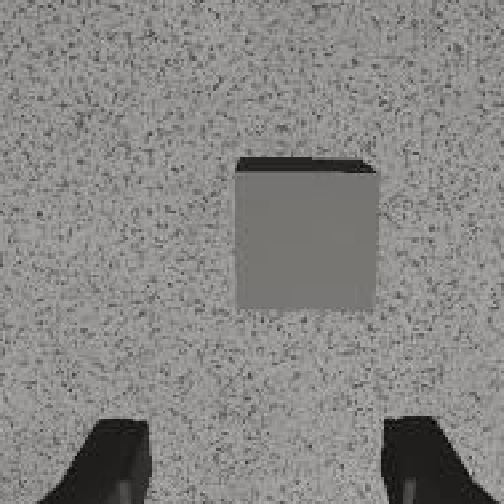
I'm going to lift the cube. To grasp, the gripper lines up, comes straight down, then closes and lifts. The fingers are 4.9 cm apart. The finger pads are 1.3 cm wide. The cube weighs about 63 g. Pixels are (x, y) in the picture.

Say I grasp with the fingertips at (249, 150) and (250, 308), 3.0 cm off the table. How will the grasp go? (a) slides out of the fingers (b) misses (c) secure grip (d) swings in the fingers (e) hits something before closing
c
